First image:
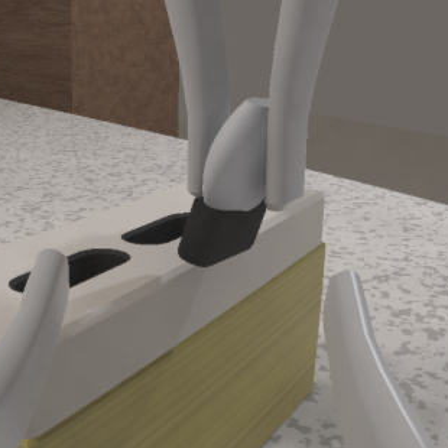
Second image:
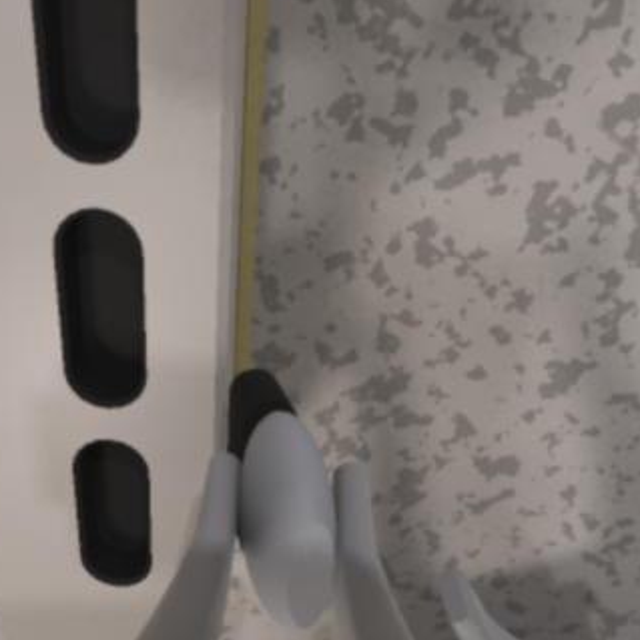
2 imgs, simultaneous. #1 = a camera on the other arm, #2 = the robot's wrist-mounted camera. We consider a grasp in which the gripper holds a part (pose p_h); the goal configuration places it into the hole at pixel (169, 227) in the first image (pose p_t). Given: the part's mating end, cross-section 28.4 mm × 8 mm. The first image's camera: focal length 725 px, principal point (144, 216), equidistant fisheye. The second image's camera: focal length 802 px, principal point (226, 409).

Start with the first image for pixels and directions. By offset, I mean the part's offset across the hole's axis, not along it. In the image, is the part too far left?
No

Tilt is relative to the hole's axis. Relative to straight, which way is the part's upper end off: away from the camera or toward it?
Its upper end is off toward the camera.

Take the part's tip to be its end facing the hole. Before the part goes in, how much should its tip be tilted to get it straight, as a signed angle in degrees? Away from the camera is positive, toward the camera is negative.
-5°

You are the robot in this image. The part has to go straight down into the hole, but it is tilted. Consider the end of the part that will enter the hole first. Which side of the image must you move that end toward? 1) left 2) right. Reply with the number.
2

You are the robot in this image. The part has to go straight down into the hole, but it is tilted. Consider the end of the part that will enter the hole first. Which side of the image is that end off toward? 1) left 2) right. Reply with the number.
1

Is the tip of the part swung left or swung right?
It's swung left.

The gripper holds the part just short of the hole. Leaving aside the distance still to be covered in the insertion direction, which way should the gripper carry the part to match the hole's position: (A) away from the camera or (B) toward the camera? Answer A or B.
A

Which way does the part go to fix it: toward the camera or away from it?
Away from the camera, 29 mm.
